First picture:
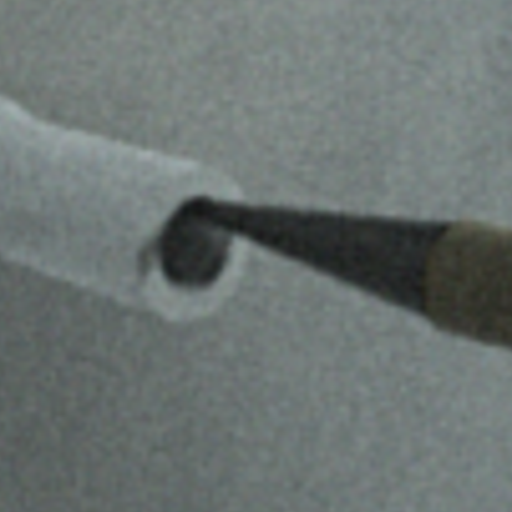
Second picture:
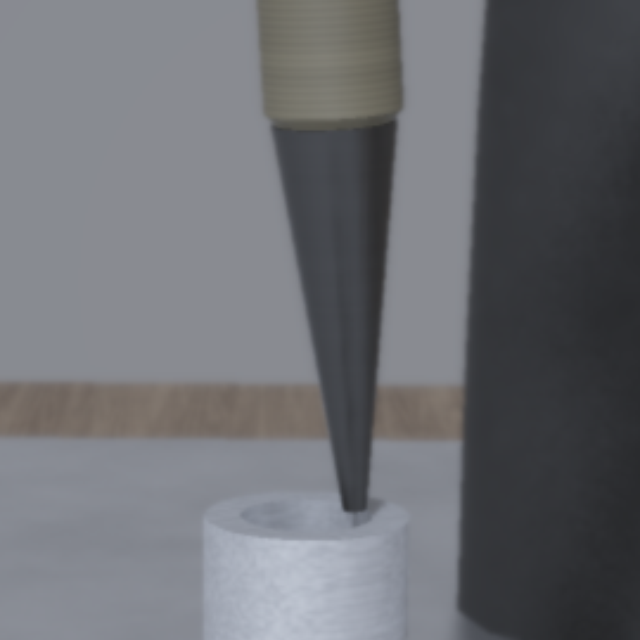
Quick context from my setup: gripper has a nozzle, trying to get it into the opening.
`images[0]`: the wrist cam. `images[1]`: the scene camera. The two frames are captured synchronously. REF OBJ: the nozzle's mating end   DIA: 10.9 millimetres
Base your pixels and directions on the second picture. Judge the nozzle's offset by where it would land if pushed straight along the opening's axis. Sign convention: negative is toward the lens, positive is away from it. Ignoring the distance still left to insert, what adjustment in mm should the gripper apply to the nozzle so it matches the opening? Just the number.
2.8
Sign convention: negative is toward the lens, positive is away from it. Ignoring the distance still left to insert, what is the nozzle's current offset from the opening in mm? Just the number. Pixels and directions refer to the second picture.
-2.8
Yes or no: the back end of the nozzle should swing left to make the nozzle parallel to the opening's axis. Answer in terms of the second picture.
No
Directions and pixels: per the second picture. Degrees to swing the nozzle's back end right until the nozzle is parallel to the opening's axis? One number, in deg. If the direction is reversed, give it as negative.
4
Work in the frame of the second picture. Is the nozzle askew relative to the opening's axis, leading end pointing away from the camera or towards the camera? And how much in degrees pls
2° away
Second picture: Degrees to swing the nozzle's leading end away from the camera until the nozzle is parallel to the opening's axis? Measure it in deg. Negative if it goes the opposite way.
-2
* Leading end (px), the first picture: (197,206)
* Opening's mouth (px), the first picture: (196,245)
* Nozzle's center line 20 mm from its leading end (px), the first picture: (337,244)
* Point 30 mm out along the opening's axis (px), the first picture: (400,304)
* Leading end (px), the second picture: (354,509)
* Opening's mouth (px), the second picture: (307,515)
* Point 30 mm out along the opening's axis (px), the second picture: (311,176)
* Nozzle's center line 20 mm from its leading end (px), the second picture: (342,284)
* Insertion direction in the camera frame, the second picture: [-0.02, 0.99, 0.16]
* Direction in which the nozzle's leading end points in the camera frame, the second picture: [0.05, 0.98, 0.19]
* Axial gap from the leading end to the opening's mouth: 1.3 mm
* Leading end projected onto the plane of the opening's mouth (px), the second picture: (354,523)
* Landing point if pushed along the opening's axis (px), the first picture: (189,204)
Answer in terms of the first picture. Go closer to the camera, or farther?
Farther.
